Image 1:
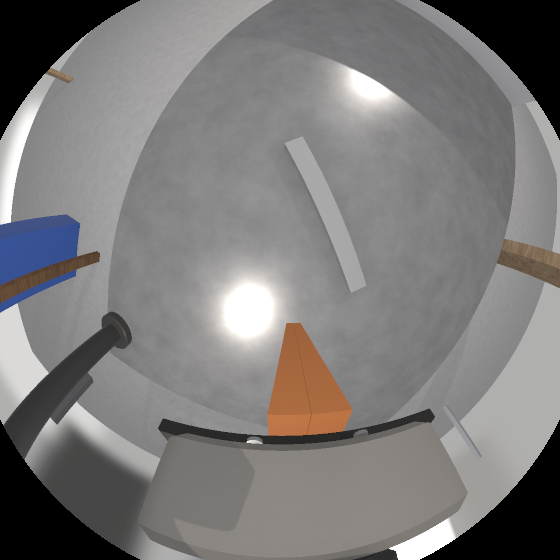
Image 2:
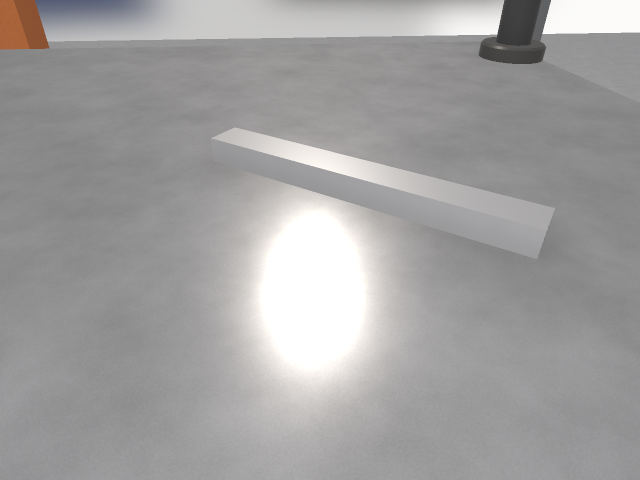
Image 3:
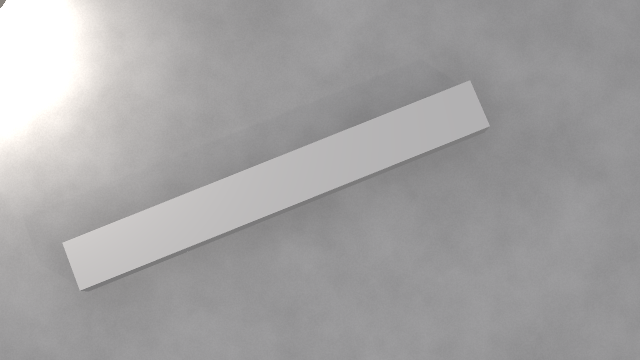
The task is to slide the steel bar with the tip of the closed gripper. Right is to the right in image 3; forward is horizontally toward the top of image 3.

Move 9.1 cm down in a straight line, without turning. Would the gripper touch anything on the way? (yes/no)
no
